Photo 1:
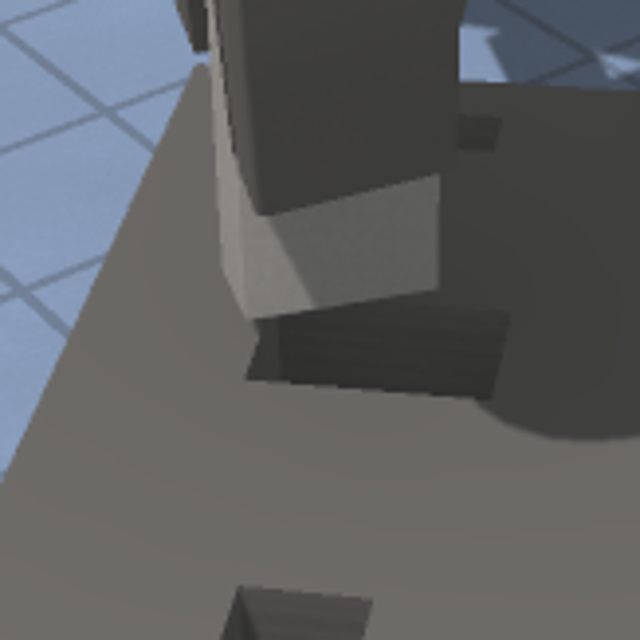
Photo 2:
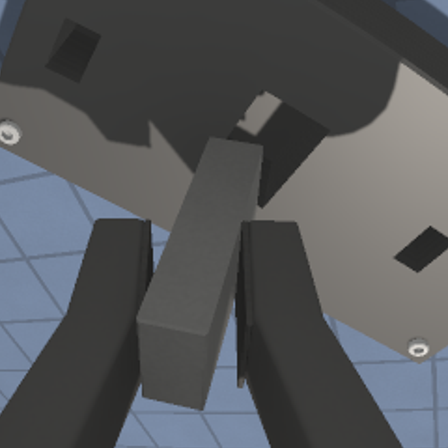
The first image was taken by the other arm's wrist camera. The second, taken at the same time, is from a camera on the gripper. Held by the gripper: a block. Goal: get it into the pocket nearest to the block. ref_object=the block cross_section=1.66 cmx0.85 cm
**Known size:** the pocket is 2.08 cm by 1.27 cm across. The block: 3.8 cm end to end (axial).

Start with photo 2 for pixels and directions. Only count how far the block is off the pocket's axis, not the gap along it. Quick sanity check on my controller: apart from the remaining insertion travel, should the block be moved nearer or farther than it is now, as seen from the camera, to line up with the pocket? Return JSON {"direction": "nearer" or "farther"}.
{"direction": "nearer"}
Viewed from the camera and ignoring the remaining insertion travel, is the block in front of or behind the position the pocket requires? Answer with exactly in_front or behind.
behind
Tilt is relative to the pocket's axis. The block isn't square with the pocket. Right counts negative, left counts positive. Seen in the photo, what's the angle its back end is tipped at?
3°
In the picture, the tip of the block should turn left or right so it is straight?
left
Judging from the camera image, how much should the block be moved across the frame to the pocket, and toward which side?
4 mm toward the right
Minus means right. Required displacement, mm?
-4 mm
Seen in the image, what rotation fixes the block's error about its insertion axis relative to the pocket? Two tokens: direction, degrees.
clockwise 26
